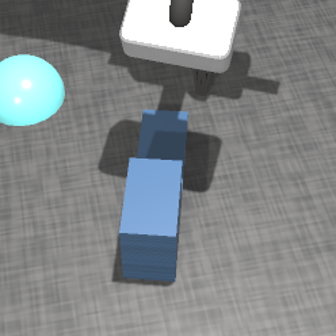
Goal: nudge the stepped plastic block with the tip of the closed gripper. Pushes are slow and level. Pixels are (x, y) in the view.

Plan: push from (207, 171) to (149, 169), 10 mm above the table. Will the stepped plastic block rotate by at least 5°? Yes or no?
Yes
